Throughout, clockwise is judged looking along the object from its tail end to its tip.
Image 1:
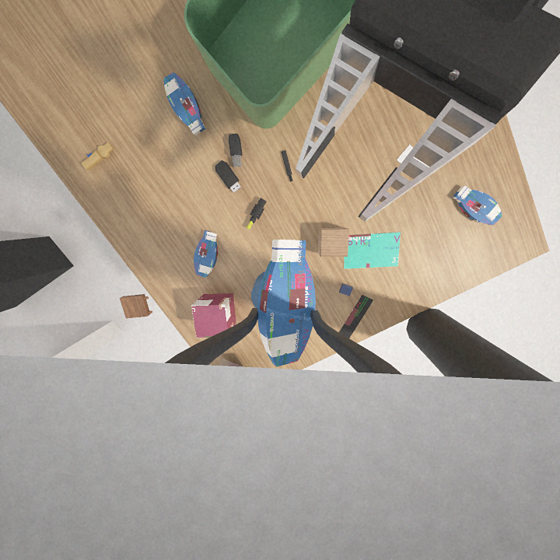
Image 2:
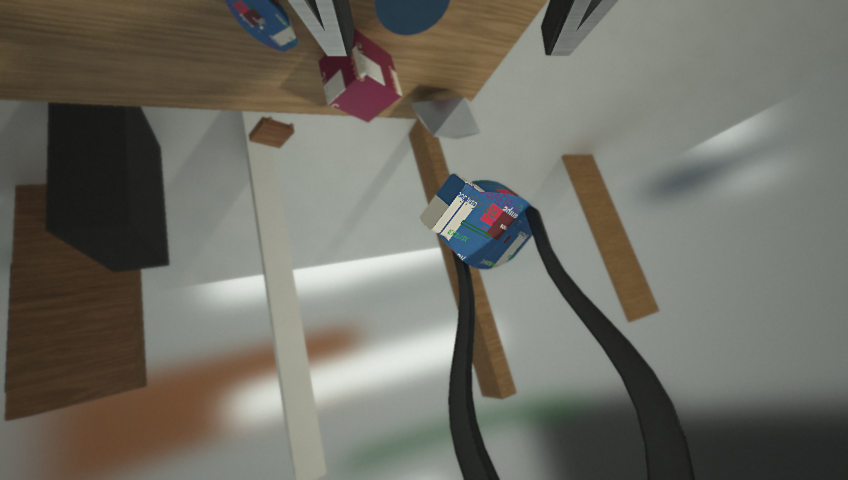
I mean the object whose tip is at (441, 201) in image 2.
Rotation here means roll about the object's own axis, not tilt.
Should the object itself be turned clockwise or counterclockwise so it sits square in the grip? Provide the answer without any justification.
Counterclockwise

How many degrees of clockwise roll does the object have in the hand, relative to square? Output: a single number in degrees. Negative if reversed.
32

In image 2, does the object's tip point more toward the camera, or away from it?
Toward
